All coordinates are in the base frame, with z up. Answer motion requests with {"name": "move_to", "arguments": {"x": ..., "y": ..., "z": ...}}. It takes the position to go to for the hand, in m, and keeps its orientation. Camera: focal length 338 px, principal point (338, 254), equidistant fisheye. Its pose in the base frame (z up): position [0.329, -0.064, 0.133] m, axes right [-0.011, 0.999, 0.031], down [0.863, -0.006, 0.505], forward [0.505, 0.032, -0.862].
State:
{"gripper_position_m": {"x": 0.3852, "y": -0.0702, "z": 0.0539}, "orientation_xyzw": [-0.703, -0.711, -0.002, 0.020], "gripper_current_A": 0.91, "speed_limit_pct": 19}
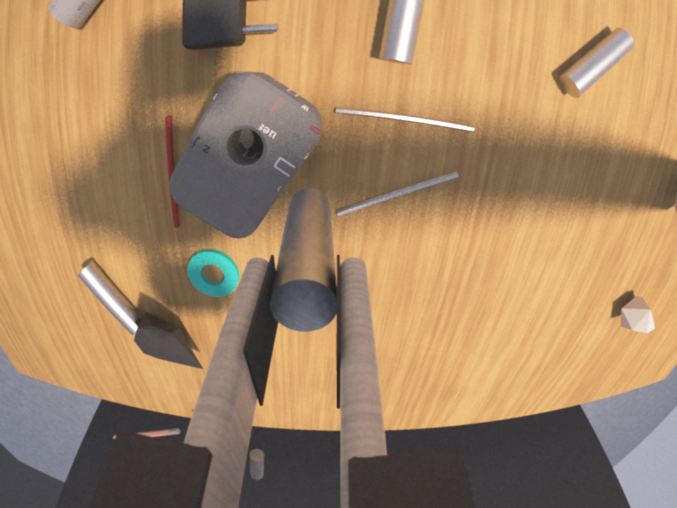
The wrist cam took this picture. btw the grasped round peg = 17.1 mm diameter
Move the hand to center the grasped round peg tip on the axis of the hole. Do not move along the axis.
{"name": "move_to", "arguments": {"x": 0.3639, "y": -0.1010, "z": 0.0539}}
